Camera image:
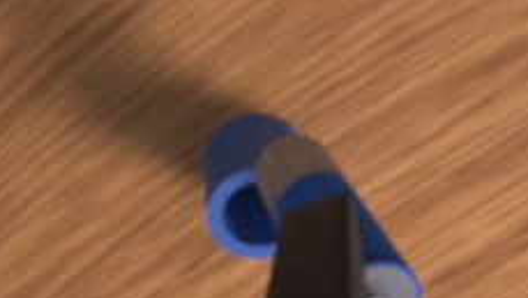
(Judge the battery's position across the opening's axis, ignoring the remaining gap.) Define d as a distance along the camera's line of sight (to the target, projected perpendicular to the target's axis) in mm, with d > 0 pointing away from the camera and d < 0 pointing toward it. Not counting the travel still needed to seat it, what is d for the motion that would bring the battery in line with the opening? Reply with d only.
11
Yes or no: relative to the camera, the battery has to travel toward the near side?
No
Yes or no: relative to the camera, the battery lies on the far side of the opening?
No
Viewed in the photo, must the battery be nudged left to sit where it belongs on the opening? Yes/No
Yes
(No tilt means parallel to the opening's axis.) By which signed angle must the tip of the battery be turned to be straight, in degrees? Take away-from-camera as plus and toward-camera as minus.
-10°
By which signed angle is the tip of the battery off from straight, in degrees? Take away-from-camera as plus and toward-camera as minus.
+10°
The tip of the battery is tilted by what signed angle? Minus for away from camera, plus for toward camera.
-10°
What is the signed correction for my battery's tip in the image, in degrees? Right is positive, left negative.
8°
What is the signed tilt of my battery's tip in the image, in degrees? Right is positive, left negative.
-8°
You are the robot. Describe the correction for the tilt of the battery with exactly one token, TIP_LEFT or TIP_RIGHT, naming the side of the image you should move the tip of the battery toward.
TIP_RIGHT
